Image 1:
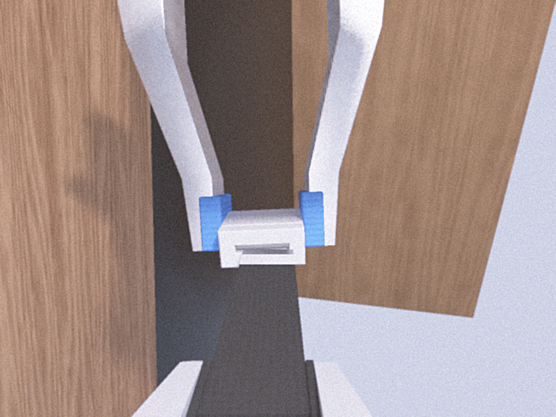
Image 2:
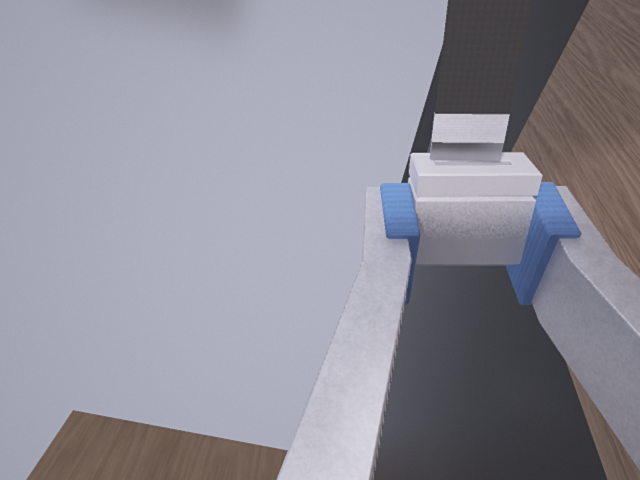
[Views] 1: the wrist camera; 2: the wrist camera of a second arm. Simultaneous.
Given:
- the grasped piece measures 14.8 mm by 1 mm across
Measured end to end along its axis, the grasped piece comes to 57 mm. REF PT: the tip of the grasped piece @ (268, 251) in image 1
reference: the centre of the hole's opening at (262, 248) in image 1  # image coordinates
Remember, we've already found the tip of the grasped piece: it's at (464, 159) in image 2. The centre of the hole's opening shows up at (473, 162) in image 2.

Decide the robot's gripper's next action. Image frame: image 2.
Turn the grasped piece 3 deg counterclockwise, as seen from its rear end. Move the grasped piece 2 mm right. Then push it straight in.
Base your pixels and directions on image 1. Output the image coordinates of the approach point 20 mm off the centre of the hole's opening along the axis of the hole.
(257, 279)
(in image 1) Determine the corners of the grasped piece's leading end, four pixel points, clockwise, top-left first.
(243, 249), (293, 249), (293, 252), (243, 252)
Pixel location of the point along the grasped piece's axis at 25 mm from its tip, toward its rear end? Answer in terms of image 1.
(264, 293)
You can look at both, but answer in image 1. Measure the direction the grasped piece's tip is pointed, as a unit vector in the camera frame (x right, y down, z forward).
[0.00, -0.26, 0.96]
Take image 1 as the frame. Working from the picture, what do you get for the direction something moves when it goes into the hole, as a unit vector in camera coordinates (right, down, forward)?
[0.00, -0.26, 0.96]
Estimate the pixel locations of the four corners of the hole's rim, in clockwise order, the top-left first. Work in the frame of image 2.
(435, 160), (509, 160), (513, 164), (437, 165)
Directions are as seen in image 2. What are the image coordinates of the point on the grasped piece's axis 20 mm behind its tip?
(479, 63)
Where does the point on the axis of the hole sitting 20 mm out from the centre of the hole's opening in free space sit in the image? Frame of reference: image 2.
(489, 66)
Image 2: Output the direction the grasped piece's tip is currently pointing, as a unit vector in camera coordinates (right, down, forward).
[0.01, 0.84, 0.54]
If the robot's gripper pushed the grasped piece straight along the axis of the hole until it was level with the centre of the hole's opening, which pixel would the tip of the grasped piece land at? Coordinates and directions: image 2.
(464, 161)
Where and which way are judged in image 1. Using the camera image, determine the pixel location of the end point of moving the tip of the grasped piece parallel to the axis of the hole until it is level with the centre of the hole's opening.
(268, 250)
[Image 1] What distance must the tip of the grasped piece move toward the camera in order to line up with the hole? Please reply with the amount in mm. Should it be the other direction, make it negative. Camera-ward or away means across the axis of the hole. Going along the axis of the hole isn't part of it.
0
